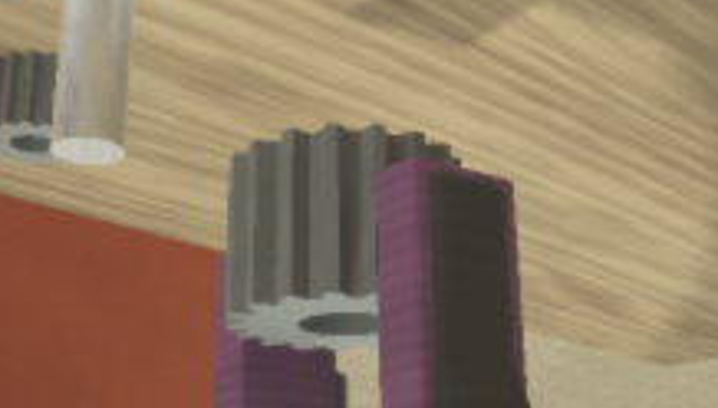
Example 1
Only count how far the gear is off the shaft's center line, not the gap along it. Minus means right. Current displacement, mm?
-27.0 mm

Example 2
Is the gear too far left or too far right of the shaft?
right

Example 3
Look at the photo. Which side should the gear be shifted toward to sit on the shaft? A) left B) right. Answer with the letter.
A
